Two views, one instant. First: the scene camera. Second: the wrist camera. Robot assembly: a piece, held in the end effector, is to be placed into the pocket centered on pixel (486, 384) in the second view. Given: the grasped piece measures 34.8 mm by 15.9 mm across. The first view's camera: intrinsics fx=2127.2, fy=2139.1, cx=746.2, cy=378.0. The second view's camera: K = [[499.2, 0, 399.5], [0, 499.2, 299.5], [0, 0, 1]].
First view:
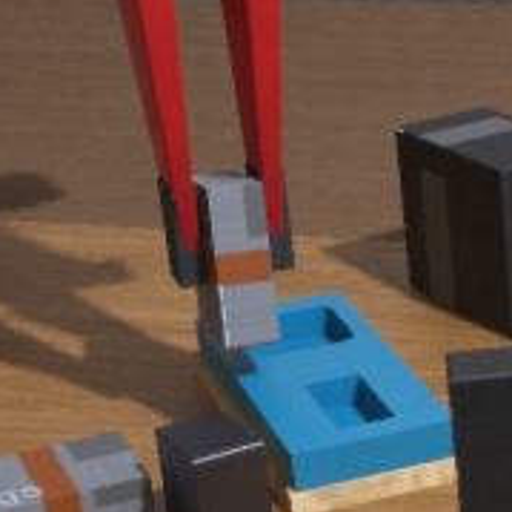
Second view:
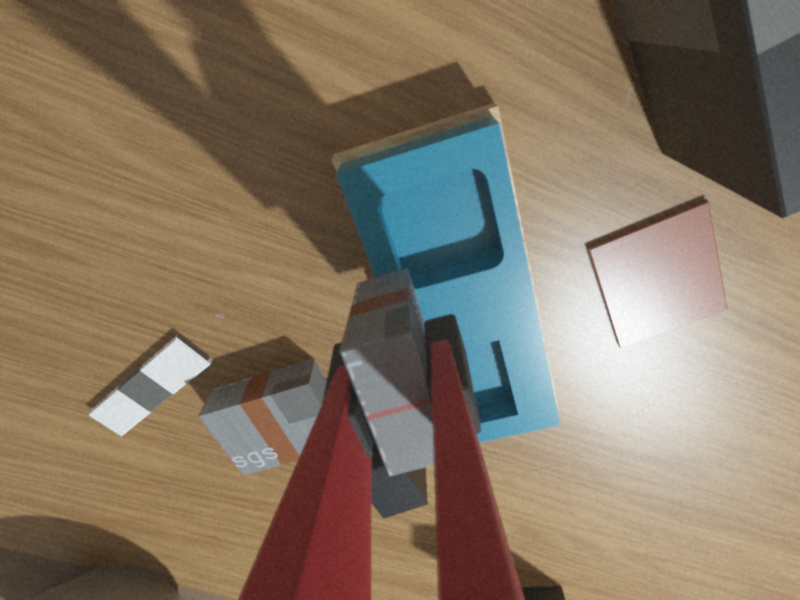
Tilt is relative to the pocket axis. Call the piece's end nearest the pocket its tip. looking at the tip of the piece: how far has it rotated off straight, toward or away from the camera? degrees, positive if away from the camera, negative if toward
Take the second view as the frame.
+10°
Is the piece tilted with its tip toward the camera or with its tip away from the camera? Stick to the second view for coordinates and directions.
It's tilted 10° with its tip away from the camera.
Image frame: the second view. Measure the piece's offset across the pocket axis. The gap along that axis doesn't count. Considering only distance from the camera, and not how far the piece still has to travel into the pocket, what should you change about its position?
Move it farther from the camera
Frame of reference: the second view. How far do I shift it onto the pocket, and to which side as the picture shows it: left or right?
26.2 mm to the right
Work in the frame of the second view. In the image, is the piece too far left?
Yes
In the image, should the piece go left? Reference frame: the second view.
No
